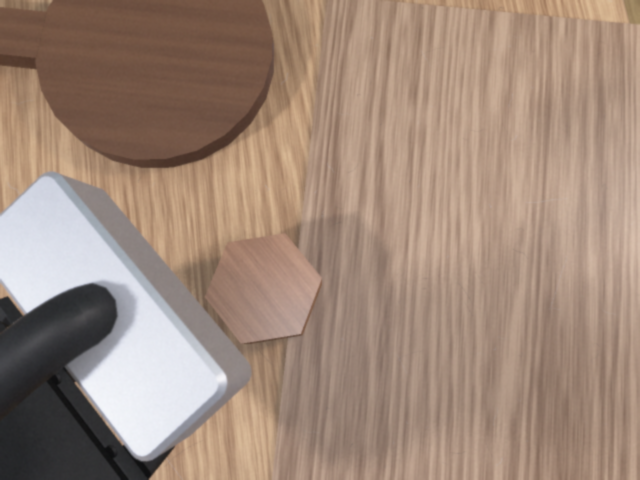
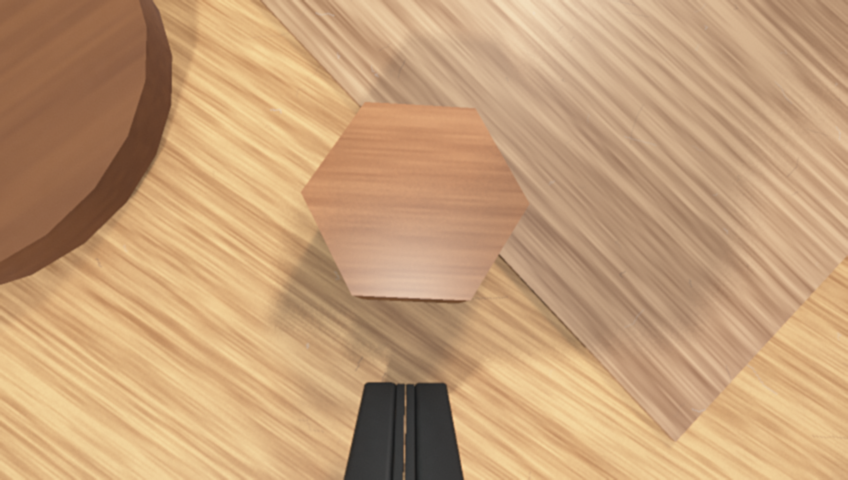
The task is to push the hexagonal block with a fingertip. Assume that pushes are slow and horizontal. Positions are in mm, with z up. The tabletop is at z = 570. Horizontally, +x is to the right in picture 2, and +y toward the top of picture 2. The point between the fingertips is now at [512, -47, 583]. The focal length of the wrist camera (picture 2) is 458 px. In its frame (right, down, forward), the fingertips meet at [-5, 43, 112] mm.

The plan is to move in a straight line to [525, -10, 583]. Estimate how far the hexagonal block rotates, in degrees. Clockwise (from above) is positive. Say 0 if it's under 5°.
-11

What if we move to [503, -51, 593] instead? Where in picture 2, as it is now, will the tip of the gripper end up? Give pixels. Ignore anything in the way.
[364, 442]

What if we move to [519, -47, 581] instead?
[432, 412]
